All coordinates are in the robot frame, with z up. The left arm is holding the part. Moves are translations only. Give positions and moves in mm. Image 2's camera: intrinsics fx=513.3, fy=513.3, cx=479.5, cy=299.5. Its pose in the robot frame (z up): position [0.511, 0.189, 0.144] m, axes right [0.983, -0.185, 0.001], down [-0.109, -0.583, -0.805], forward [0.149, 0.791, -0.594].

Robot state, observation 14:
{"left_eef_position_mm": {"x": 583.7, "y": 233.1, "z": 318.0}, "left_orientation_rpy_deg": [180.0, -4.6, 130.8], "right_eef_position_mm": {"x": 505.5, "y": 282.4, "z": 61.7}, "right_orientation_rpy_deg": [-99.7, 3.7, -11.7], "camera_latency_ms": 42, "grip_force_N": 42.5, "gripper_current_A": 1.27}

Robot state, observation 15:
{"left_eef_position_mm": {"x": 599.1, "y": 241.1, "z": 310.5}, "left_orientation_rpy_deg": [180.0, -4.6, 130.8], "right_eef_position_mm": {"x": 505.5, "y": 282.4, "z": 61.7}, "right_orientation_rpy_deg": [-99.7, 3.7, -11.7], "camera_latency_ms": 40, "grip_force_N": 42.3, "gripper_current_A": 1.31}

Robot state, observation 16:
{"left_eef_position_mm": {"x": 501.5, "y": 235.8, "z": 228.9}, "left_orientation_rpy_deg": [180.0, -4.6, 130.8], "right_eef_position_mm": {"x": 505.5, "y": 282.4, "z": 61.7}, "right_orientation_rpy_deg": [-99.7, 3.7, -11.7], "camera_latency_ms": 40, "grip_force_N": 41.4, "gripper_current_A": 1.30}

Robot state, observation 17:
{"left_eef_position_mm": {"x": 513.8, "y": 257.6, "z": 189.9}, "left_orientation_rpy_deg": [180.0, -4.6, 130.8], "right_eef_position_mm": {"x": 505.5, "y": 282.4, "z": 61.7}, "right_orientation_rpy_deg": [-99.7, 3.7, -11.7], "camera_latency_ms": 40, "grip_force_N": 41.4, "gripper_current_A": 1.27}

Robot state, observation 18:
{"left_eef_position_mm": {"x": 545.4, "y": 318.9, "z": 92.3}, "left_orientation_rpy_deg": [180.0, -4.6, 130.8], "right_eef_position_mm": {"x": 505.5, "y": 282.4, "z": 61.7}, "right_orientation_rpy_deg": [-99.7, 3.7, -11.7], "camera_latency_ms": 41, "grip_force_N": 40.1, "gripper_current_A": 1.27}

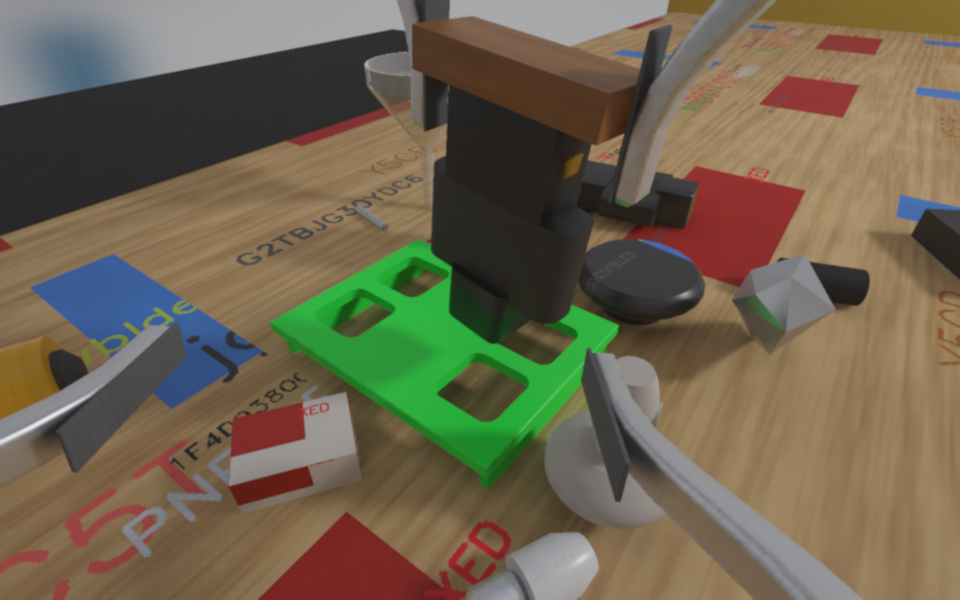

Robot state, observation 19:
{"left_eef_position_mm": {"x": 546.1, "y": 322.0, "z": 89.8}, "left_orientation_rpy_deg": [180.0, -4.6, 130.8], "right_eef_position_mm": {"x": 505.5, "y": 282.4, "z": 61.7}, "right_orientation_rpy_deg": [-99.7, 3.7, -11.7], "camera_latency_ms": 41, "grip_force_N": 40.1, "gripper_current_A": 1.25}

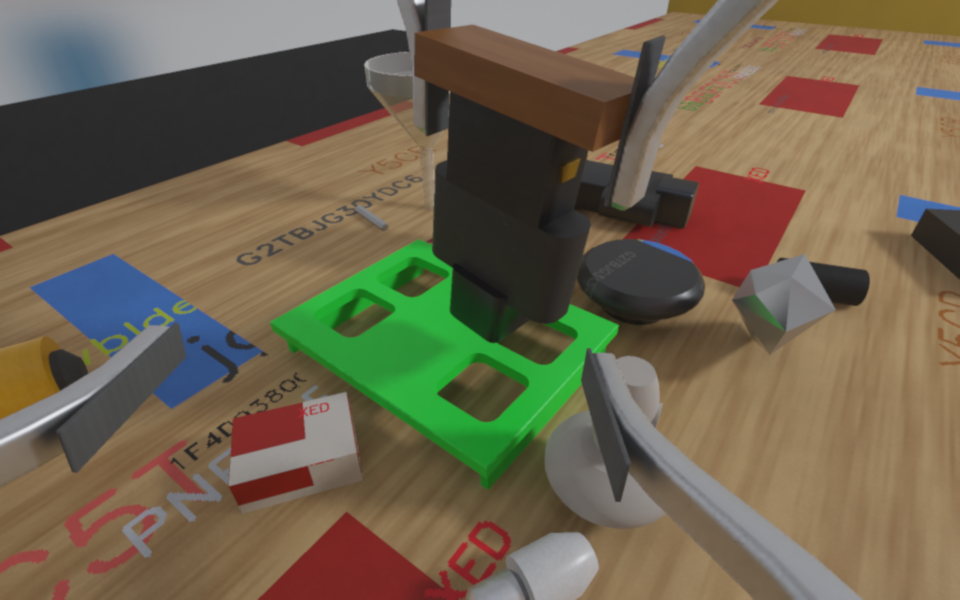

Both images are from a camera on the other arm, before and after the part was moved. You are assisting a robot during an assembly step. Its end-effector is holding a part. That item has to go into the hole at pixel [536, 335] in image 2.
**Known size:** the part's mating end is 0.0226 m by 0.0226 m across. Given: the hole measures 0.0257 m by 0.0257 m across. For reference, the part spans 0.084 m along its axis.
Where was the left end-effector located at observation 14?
{"x": 583.7, "y": 233.1, "z": 318.0}
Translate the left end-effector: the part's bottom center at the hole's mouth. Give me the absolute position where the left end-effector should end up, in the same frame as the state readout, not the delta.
{"x": 564.9, "y": 327.7, "z": 72.7}
